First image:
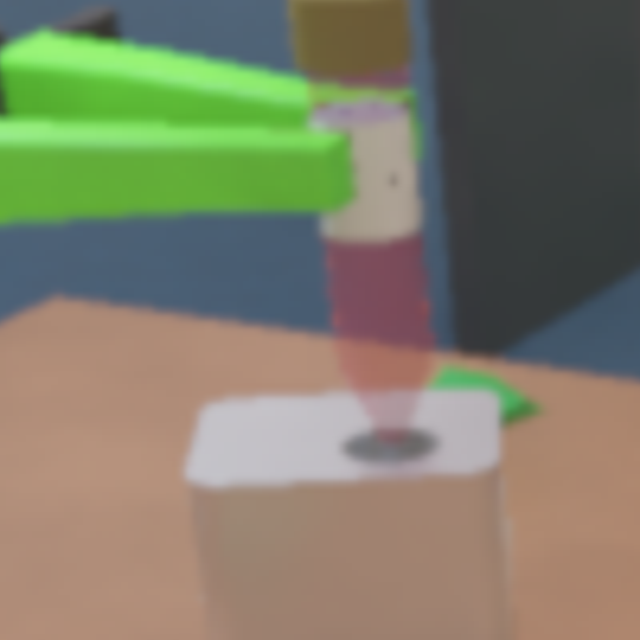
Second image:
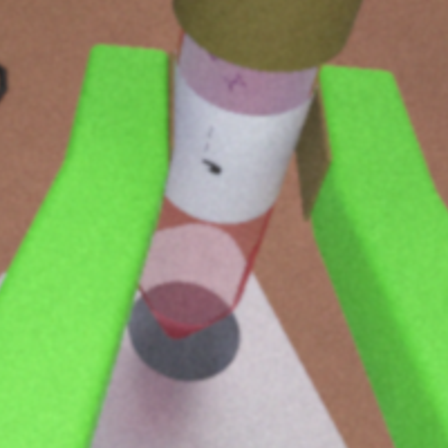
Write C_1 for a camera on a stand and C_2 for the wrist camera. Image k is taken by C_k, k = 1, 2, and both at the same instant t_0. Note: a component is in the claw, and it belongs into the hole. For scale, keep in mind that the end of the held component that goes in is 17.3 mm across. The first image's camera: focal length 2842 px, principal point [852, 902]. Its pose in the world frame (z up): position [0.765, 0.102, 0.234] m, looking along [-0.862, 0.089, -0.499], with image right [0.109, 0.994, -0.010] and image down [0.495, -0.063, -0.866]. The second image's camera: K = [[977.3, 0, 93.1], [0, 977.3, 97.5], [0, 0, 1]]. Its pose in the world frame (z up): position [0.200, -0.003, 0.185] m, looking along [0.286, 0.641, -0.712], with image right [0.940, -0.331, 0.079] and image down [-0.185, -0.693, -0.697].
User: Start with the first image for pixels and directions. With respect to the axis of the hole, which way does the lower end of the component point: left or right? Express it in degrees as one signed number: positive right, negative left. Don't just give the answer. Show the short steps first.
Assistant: Lower end at [394, 442]
50 mm back along its center line: [366, 177]
If it were straight, that would be at [369, 177]
The difference has a component of 2.5 px left
At about 5.64 px/mm, that's 2.5 / 5.64 = 0.4 mm
Its top leans asin(0.4 / 50) = 0° that way
Answer: 0

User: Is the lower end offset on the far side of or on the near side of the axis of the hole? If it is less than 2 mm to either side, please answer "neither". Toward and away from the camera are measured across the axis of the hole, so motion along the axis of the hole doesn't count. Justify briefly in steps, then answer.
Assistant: The first image: lower end at [394, 442], hole at [391, 445]
The second image: lower end at [175, 328], hole at [184, 329]
Let g be the gap along the axis, d the offset away from the first image's camera, and s the offset to the right in the first image
s ≈ 0.6 mm
In the first image it looks 0.6 mm out along the axis: 0.94 g + 0.35 d = 0.6
In the second image it looks -1.4 mm across the axis (right is positive): -0.77 d - 0.64 s = -1.4
Solving: g = 0.1 mm, d = 1.3 mm
Answer: neither

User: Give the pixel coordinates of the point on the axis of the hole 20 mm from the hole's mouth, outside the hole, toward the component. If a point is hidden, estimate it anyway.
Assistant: [381, 342]

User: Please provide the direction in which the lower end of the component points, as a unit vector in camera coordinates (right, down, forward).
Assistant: [0.02, 0.87, 0.50]

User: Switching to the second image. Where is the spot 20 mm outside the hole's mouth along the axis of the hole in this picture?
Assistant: [203, 260]

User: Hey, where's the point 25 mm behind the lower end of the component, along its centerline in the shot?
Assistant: [199, 240]

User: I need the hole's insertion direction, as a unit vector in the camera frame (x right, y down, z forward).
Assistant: [-0.08, 0.70, 0.71]

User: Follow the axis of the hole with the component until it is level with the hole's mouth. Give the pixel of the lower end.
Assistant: [175, 328]

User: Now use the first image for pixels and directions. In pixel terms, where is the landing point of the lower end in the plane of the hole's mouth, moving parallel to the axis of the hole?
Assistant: [394, 442]
